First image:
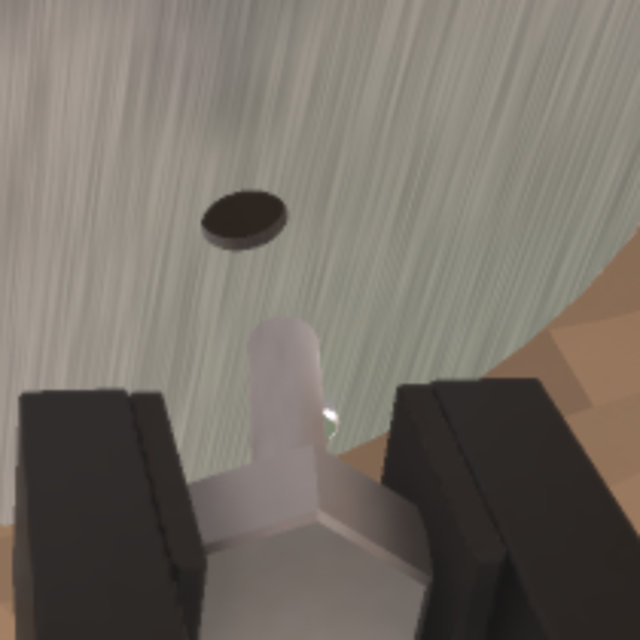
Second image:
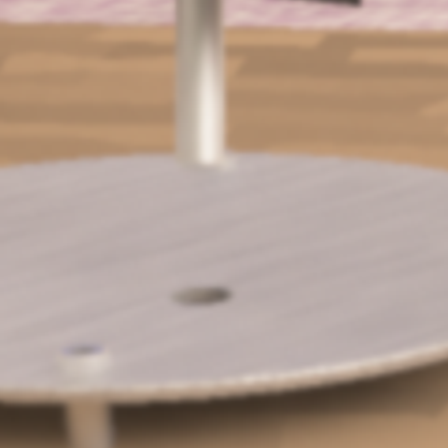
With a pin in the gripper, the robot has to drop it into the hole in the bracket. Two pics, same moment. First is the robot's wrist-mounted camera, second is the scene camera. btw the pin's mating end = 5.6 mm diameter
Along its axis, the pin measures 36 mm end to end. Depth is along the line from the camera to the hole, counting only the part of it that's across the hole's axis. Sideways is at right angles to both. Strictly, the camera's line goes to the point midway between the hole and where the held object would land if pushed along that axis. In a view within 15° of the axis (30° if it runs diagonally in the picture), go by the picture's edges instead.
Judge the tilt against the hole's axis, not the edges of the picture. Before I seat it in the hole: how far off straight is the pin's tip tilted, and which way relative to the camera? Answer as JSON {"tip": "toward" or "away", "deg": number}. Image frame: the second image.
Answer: {"tip": "toward", "deg": 18}
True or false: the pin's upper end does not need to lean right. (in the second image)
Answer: true
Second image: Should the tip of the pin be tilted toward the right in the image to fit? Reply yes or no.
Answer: yes
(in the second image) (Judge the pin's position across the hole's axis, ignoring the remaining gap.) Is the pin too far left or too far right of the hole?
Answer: right
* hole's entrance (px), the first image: (244, 221)
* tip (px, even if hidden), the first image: (282, 342)
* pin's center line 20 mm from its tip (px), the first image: (291, 485)
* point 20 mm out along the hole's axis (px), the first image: (286, 394)
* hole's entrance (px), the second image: (202, 295)
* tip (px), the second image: (199, 168)
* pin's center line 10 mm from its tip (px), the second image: (199, 79)
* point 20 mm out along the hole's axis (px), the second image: (189, 123)
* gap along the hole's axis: 14.9 mm
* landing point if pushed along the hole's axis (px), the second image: (209, 295)
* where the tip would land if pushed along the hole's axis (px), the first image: (251, 215)
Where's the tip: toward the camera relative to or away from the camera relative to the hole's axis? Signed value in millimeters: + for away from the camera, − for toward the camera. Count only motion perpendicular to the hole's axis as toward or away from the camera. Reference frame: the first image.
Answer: -0.4
